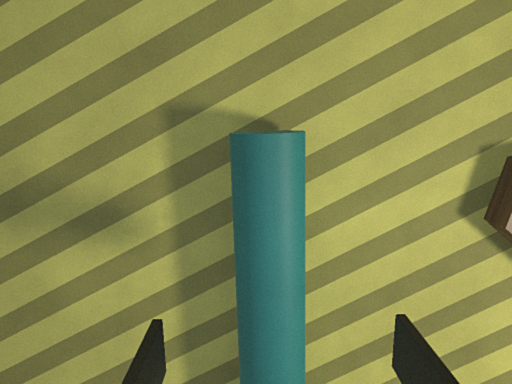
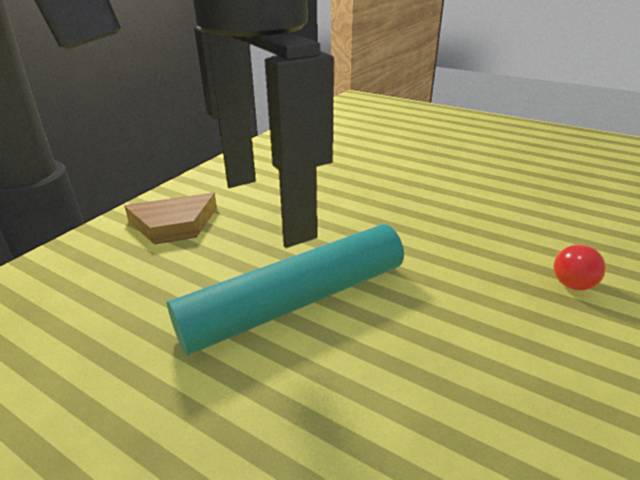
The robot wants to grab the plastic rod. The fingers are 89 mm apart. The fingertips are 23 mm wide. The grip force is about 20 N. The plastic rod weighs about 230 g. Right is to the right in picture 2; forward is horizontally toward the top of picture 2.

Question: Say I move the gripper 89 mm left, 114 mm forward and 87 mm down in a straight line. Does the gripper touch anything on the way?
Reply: Yes.
